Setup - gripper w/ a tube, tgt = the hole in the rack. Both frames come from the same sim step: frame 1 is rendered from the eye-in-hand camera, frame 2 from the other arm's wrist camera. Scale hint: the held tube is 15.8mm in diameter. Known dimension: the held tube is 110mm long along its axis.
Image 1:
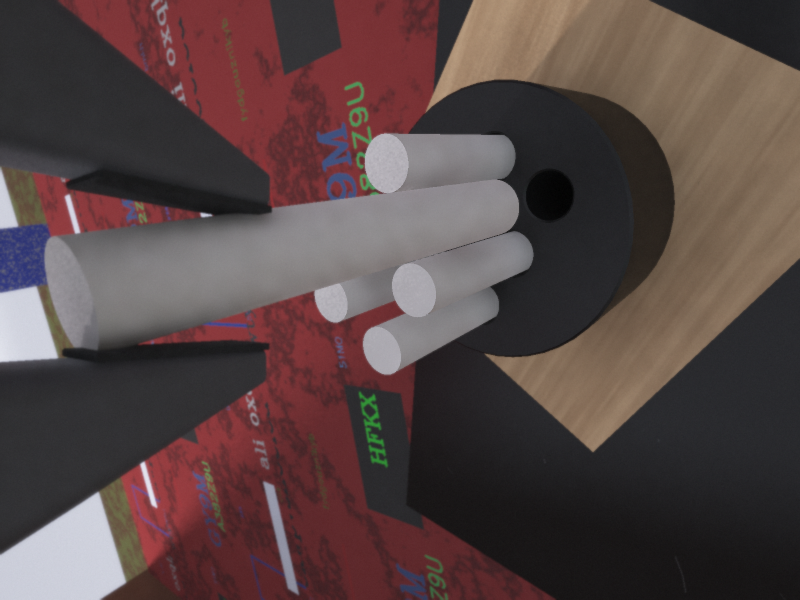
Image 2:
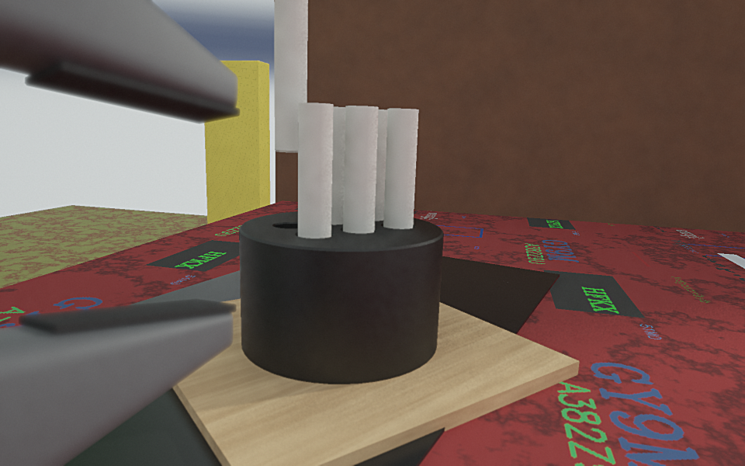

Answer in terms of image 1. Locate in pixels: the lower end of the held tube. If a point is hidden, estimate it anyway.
(495, 207)

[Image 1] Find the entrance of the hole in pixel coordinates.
(547, 196)

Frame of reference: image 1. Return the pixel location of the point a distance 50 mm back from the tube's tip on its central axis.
(383, 231)

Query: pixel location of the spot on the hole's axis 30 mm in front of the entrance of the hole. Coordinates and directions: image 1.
(507, 204)

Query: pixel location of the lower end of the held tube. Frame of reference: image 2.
(290, 151)

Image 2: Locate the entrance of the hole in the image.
(290, 225)

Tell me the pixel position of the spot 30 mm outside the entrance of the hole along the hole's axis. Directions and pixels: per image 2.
(290, 167)

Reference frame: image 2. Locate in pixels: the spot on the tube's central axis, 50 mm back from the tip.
(290, 47)

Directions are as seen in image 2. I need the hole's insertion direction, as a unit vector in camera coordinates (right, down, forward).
[-0.03, 0.98, 0.20]

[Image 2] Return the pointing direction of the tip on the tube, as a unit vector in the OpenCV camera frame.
[-0.04, 0.98, 0.20]

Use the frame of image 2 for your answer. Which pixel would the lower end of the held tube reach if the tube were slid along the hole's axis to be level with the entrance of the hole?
(290, 225)

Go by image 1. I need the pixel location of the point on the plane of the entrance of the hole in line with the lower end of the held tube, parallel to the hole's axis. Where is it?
(547, 196)
